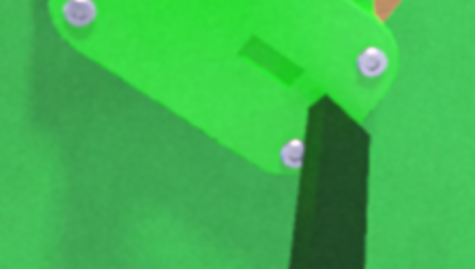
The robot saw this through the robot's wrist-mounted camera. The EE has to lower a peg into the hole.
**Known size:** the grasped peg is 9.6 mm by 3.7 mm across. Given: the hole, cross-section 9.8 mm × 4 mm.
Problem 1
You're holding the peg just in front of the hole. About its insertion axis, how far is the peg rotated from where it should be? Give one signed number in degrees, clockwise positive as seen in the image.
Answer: +8°
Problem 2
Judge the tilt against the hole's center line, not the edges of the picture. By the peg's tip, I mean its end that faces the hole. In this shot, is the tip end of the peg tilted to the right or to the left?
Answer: It's tilted to the right.
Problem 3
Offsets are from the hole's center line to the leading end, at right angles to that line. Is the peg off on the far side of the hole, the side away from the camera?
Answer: Yes
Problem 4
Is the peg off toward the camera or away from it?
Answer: away
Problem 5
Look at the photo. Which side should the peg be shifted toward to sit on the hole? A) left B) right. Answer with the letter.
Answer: A
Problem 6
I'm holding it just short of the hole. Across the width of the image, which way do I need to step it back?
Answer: To the left.
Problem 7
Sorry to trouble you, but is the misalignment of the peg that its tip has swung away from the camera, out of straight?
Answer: No
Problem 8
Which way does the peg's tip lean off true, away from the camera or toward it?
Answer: Toward
